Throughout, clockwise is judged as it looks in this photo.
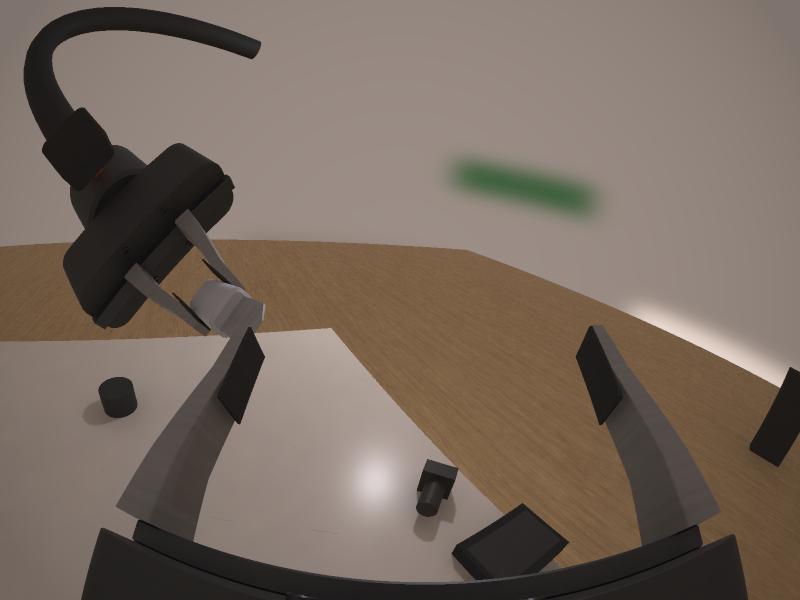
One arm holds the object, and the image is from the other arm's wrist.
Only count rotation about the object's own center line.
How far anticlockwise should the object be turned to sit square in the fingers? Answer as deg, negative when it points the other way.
-4

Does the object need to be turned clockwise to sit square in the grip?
yes
